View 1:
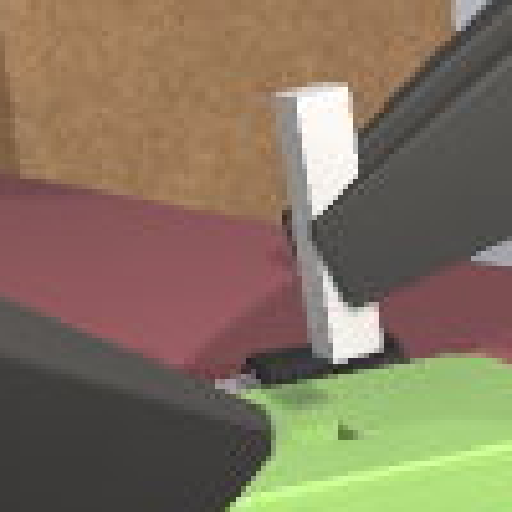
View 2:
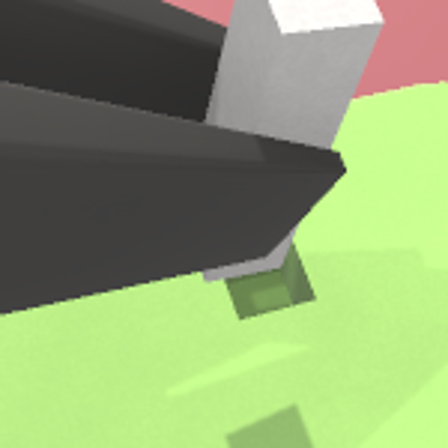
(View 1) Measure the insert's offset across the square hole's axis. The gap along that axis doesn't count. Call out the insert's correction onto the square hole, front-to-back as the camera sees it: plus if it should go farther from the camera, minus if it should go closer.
-4 mm
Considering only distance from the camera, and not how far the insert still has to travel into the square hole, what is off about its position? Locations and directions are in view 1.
It is too far from the camera
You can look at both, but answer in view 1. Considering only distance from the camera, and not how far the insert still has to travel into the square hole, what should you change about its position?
Move it closer to the camera
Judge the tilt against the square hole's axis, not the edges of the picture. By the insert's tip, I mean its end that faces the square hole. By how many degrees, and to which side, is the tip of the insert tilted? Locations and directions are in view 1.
5° to the right
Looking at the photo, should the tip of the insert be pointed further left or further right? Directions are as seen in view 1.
It should be pointed further left.
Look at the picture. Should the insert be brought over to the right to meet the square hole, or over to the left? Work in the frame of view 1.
left
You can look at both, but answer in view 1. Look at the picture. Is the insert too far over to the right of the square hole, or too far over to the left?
right
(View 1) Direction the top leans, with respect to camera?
Toward the camera.
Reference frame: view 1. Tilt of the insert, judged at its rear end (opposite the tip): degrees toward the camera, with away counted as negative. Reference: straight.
2°
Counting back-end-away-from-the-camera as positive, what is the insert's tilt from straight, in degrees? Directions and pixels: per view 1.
-2 degrees
